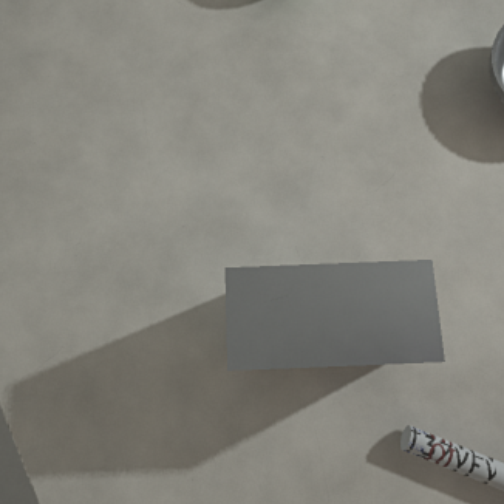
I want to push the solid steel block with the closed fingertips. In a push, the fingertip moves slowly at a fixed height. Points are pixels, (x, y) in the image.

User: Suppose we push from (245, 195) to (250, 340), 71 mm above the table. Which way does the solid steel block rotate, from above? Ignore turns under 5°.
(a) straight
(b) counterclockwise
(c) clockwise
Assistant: b
